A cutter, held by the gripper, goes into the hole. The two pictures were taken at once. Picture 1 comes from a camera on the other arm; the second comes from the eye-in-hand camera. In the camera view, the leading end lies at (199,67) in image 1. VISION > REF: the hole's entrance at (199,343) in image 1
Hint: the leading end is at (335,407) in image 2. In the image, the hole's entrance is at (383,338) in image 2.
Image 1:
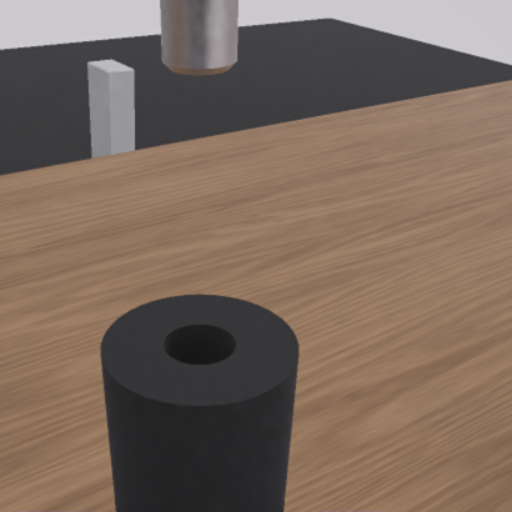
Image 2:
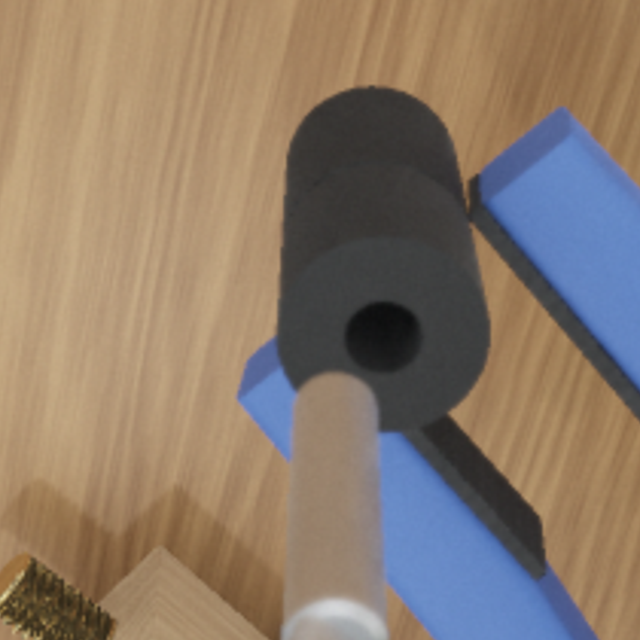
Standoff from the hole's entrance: 19.2 mm
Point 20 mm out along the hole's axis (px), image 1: (199,74)
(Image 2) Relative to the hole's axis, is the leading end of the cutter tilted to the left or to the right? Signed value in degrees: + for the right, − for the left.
0
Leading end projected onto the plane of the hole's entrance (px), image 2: (333,284)
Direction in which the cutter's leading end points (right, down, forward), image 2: [-0.02, -0.49, 0.87]
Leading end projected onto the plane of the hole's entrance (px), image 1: (199,307)
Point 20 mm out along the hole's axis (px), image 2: (393,472)
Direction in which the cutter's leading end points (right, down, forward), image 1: [0.01, 0.82, 0.58]
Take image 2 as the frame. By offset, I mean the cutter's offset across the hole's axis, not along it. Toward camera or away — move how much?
4.3 mm away from the camera.
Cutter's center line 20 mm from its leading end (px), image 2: (335,585)
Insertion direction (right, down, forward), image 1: [0.00, 0.82, 0.58]
